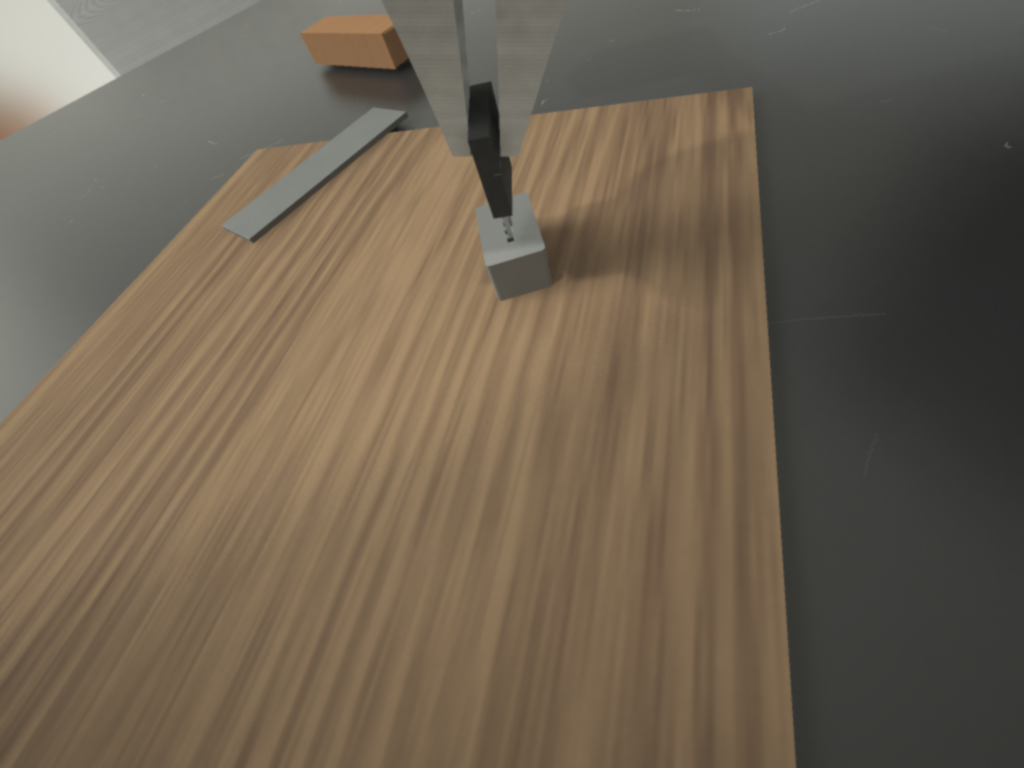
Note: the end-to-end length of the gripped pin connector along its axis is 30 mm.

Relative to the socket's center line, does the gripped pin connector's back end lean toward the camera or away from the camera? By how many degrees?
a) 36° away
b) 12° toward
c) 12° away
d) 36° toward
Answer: b
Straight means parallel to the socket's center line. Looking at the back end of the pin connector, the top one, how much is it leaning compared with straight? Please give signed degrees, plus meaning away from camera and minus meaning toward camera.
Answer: -12°
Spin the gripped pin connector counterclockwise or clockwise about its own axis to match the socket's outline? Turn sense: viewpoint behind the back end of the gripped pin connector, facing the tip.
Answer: counterclockwise
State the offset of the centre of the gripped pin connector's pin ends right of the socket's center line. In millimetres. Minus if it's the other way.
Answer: 1
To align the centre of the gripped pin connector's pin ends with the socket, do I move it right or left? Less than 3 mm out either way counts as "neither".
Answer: neither
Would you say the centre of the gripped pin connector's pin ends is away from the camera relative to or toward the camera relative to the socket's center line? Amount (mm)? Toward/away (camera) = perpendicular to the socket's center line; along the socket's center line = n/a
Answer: toward, 1 mm
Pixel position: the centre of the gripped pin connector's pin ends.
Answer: x=510, y=218
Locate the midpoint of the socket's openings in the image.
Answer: x=507, y=227
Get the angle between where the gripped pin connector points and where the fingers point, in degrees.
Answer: 12°
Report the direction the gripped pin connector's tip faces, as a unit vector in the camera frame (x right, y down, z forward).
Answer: [0.20, 0.35, 0.92]
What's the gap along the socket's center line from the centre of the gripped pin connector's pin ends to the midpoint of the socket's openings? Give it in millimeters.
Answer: 2 mm
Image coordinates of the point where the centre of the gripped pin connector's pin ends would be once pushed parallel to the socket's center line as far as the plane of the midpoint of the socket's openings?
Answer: x=512, y=226
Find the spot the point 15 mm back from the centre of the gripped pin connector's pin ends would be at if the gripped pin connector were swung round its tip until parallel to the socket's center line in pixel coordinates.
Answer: x=495, y=162
